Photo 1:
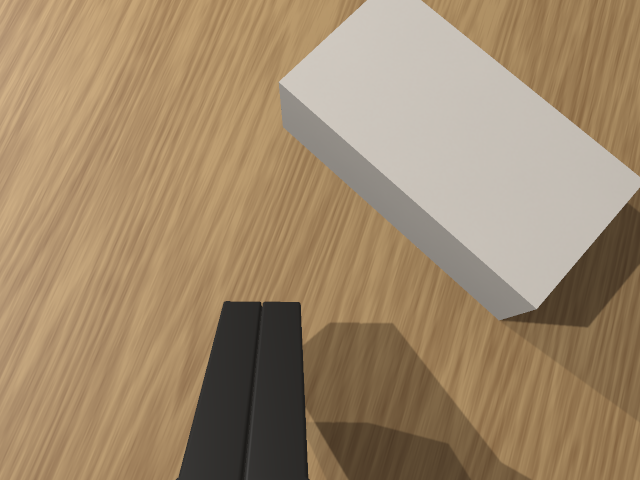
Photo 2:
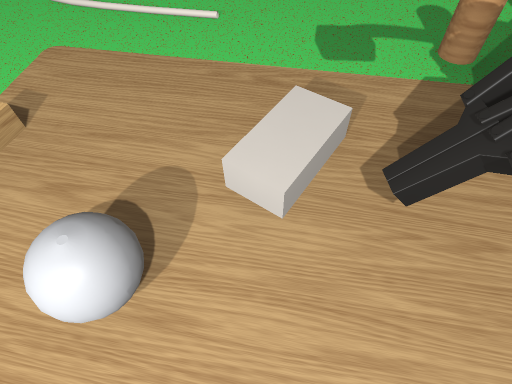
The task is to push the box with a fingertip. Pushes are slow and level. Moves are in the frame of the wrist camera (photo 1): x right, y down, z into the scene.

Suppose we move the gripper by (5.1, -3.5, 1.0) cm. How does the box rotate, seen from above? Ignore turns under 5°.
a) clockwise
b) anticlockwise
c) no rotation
b

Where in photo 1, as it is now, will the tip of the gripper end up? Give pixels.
(473, 184)

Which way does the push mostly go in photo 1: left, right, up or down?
right

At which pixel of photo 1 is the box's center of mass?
(446, 151)

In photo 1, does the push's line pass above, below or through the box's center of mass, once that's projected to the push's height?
Below it
